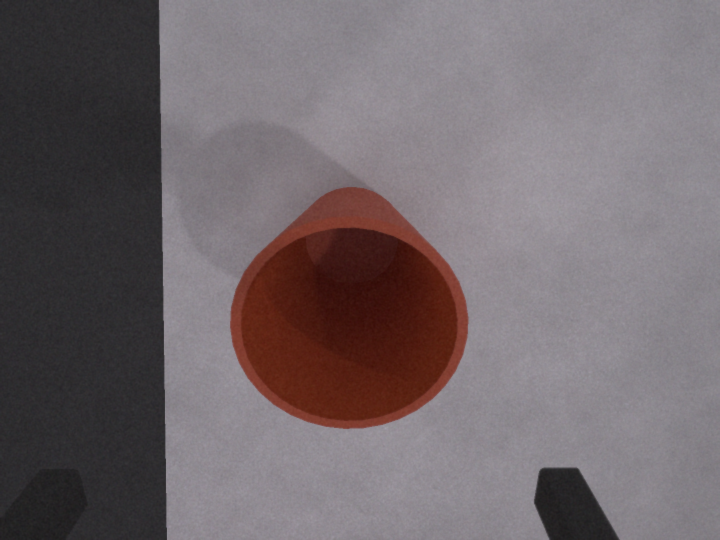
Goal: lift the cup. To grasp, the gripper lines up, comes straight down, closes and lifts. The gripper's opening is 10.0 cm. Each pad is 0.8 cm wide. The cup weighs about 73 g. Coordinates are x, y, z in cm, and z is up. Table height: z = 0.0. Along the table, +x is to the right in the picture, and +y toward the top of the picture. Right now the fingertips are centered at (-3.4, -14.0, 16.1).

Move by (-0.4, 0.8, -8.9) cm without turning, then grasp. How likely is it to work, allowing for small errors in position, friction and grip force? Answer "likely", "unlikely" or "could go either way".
could go either way
